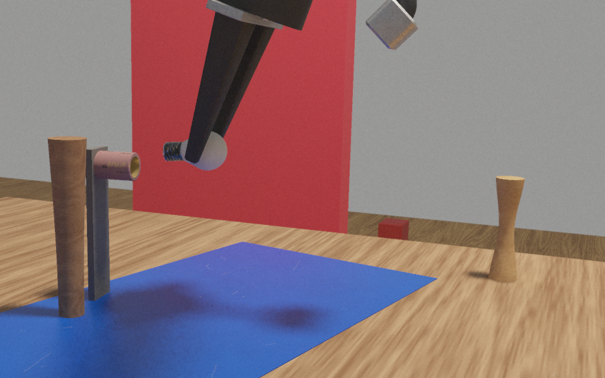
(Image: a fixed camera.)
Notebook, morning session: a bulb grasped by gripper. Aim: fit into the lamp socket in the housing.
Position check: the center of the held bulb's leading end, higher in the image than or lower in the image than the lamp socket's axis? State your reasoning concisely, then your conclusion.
Leading end at (166, 151), lamp socket at (134, 166)
Gap along the axis ≈ 25.4 mm
Pushed straight in, it lands at (133, 149)
Its miss has a component of 16.9 px toward the top of the picture
Scale that way ≈ 1.39 px/mm
Offset = 16.9 / 1.39 = 12.2 mm
Answer: Higher

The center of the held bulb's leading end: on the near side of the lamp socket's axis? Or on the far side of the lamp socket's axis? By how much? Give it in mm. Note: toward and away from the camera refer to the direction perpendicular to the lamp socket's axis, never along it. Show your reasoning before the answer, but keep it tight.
Leading end at (166, 151), lamp socket at (134, 166)
Gap along the axis ≈ 25.4 mm
Pushed straight in, it lands at (133, 149)
Its miss has a component of 2.6 px to the near side
Scale that way ≈ 0.6 px/mm
Offset = 2.6 / 0.6 = 4.3 mm
Answer: Near side, 4.3 mm

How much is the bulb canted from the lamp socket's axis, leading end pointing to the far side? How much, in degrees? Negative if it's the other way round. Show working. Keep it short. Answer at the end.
Leading end at (166, 151)
30 mm back along its center line: (206, 150)
If it were straight, that would be at (206, 153)
The difference has a component of 0.3 px to the near side
At about 0.48 px/mm, that's 0.3 / 0.48 = 0.6 mm
Its back end leans asin(0.6 / 30) = 1° that way, so its leading end points to the far side
Answer: 1

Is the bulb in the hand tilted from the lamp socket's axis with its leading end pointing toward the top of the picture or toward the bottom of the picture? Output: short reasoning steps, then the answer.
Leading end at (166, 151)
30 mm back along its center line: (206, 150)
If it were straight, that would be at (206, 153)
The difference has a component of 3.1 px toward the top of the picture
At about 1.43 px/mm, that's 3.1 / 1.43 = 2.2 mm
Its back end leans asin(2.2 / 30) = 4° that way, so its leading end points toward the bottom of the picture
Answer: Down
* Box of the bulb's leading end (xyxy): [162, 142, 170, 161]
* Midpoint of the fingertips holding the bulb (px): (199, 158)
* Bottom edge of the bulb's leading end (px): (166, 161)
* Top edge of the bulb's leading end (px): (166, 142)
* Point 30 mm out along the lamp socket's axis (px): (174, 169)
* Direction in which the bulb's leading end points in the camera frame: [-0.97, 0.01, 0.23]
